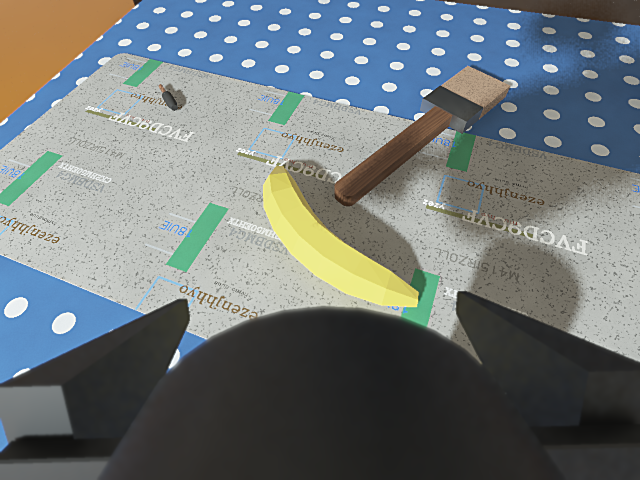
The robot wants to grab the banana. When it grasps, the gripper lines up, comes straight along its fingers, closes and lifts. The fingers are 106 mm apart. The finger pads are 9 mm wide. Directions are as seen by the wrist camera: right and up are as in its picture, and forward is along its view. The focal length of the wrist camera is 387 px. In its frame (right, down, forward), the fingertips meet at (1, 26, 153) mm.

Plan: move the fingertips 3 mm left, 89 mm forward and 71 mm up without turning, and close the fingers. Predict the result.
The fingers miss it, and close on air.

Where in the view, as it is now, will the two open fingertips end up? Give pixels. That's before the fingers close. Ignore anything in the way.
(232, 170) and (401, 166)

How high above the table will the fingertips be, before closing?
52 mm

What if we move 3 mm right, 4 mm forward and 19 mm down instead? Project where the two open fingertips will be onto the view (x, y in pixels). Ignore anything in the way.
(199, 353) and (460, 346)
